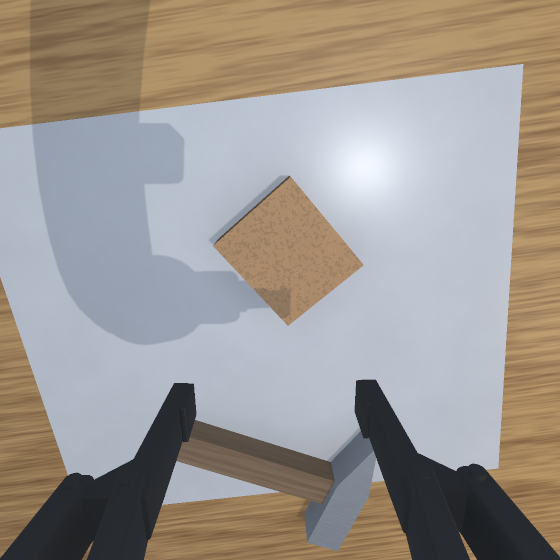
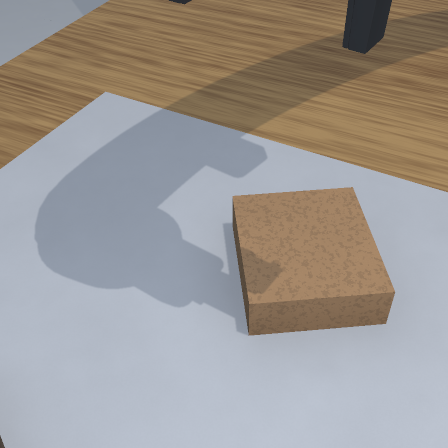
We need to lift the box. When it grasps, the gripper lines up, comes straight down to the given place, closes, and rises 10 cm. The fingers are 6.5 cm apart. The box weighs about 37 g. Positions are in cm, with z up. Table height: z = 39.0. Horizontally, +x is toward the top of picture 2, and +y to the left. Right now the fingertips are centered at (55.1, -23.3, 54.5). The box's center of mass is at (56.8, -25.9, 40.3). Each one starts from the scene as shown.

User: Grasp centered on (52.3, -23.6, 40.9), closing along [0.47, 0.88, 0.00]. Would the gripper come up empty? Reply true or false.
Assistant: true

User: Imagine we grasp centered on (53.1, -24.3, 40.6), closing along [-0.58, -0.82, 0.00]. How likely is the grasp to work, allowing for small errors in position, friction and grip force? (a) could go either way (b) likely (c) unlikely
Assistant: c

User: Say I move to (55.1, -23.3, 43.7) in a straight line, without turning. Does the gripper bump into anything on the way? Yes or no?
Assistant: No
